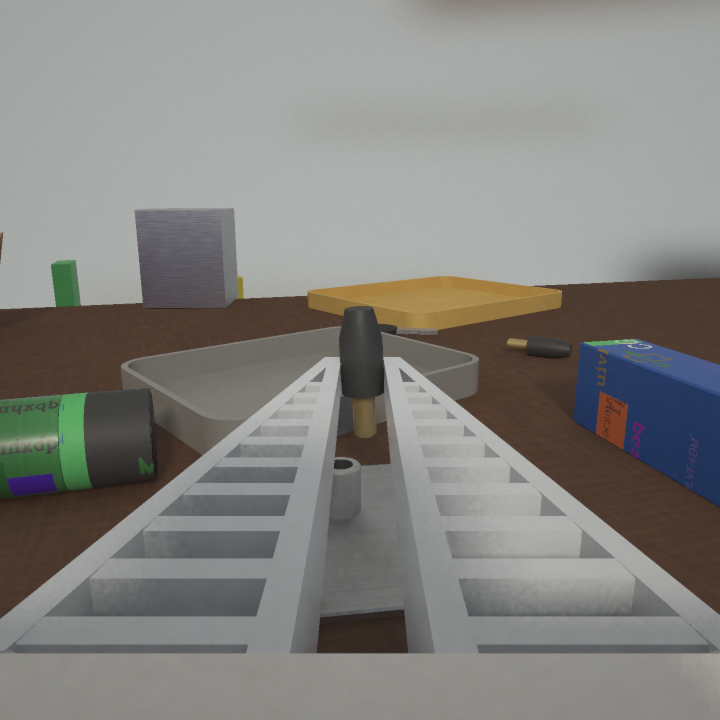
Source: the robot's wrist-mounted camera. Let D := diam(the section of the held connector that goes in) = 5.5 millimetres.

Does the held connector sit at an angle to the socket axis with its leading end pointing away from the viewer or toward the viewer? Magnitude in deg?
0°

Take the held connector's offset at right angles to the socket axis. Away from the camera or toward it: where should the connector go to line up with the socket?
Toward it

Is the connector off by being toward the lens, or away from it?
Away from the lens, 1 mm.

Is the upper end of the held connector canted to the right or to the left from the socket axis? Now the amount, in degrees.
left, 3°
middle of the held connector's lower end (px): (365, 435)
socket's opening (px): (340, 464)
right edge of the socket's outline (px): (352, 464)
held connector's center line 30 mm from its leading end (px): (359, 312)
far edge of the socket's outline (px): (340, 459)
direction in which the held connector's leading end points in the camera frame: [0.05, 0.97, 0.25]
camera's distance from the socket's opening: 15.2 cm
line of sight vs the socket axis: 66°
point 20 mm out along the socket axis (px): (339, 385)
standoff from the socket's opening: 7 mm
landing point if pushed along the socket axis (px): (365, 462)
